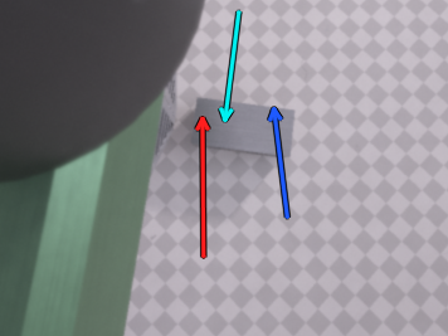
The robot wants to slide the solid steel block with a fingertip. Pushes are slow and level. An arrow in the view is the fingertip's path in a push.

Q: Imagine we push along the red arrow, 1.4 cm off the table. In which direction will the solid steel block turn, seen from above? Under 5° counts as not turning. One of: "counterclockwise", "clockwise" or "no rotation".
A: clockwise
